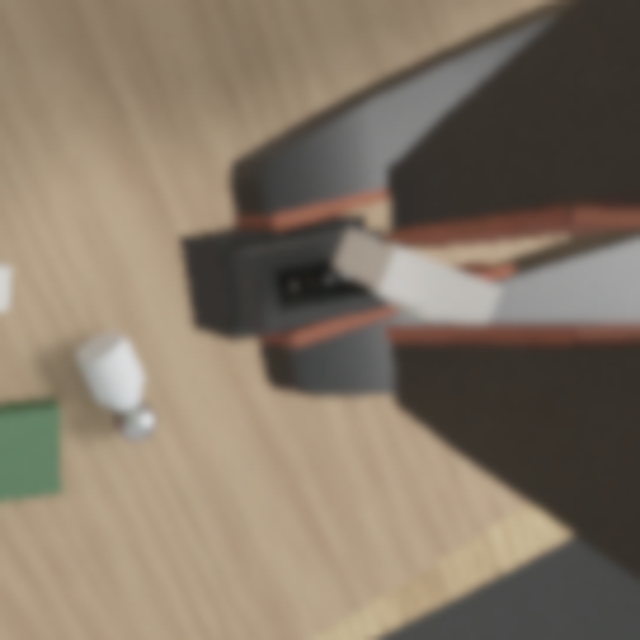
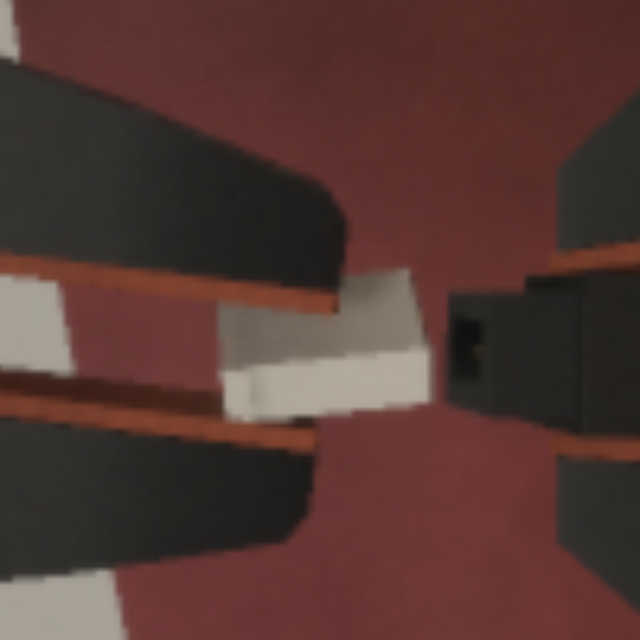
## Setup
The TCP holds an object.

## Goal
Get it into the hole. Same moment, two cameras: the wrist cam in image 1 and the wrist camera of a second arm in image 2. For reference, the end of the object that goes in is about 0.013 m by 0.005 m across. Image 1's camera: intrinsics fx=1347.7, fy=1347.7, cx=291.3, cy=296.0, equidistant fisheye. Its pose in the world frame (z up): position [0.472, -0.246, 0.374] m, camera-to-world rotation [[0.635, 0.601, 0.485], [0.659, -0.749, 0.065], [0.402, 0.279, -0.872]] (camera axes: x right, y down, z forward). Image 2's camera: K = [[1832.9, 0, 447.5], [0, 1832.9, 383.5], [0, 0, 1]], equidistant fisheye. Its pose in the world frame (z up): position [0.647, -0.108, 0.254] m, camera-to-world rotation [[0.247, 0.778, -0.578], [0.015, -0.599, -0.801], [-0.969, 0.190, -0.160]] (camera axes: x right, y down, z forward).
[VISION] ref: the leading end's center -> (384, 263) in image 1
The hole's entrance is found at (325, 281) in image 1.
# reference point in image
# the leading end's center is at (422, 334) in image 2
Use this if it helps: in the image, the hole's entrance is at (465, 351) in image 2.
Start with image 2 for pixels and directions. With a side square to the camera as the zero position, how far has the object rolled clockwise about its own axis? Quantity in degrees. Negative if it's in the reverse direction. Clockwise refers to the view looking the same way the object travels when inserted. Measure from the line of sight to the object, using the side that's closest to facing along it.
+30.5
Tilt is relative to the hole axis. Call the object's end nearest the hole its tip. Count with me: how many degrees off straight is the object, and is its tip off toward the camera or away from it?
5.0 degrees, toward the camera.
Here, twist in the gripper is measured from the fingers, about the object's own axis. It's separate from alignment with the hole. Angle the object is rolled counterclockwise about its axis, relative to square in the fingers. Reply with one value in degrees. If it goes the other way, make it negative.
-19.9
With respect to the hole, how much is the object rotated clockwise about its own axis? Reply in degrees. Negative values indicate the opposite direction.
+28.8
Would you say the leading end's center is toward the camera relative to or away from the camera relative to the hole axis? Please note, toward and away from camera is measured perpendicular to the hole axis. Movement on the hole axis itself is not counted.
Toward
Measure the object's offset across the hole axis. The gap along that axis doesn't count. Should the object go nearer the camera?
No
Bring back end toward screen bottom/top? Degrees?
Toward screen top, 6.5°
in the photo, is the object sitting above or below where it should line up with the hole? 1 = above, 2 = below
1
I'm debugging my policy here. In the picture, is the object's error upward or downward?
Upward
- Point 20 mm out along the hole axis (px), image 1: (400, 294)
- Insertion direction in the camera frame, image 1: [-0.40, -0.08, 0.91]
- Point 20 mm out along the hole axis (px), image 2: (228, 348)
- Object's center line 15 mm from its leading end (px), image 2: (237, 352)
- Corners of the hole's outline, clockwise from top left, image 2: (450, 317), (482, 319), (481, 387), (449, 380)
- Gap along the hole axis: 4.8 mm
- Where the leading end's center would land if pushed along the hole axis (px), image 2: (480, 334)
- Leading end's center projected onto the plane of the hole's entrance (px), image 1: (367, 261)
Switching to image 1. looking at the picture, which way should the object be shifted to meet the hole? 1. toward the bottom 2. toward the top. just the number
1
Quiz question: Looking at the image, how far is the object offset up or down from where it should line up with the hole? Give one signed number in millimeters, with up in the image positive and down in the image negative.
+3.3 mm
